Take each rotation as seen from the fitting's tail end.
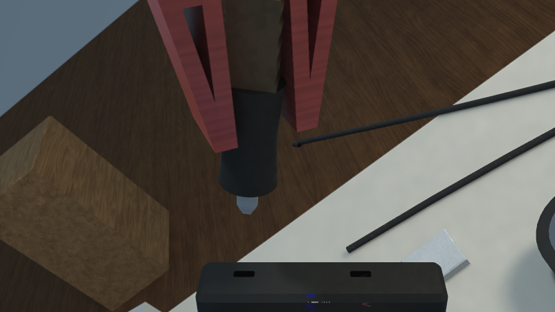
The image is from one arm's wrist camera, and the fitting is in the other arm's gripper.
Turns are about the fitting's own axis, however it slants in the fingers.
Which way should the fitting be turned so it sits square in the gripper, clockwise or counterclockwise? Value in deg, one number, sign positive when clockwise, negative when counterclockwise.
-29
